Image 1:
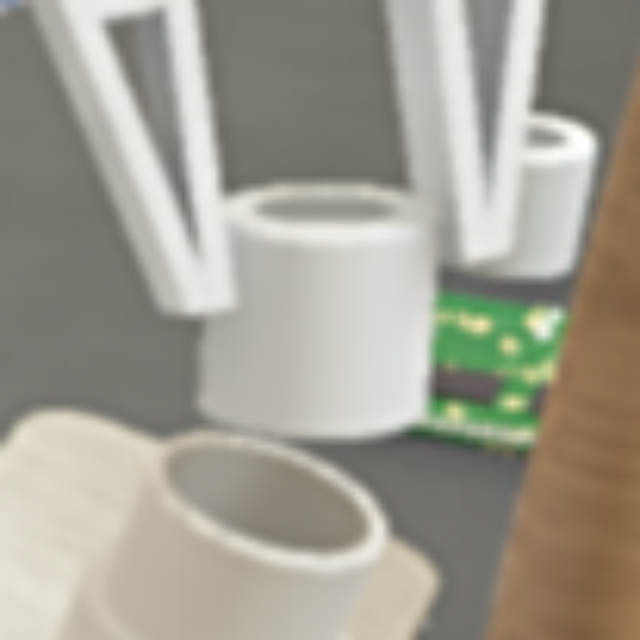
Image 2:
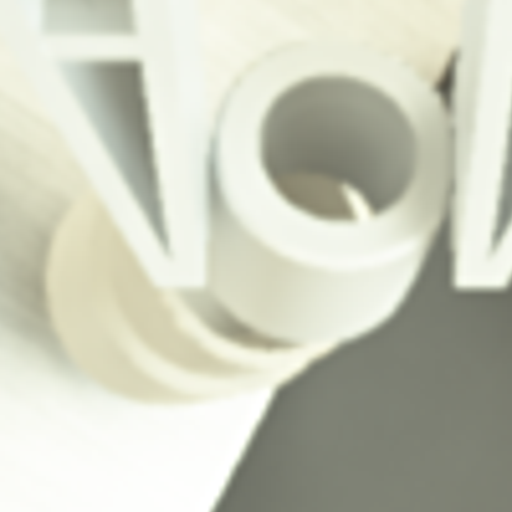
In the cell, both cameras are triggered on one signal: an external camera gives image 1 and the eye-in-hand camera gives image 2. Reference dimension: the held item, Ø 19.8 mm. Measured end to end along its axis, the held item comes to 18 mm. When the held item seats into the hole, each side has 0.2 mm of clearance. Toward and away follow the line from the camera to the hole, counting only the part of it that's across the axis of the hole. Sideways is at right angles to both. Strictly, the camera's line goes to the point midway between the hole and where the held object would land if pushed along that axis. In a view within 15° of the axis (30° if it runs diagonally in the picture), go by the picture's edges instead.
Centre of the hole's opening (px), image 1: (268, 496)
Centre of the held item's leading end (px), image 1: (311, 406)
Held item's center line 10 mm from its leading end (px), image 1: (318, 300)
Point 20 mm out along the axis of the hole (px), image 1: (348, 309)
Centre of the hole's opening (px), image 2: (266, 245)
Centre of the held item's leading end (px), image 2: (306, 238)
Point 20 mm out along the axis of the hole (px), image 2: (350, 210)
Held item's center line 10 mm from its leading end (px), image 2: (323, 191)
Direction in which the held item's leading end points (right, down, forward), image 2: [-0.15, 0.25, 0.96]
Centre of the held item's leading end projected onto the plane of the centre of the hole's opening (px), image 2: (265, 255)
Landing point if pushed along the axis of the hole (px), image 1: (270, 501)
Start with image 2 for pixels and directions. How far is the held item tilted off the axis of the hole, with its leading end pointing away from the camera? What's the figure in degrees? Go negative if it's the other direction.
+7
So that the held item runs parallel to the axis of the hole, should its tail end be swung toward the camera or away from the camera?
Away
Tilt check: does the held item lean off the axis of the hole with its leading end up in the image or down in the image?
Down
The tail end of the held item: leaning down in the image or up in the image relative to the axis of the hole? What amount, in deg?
18° up
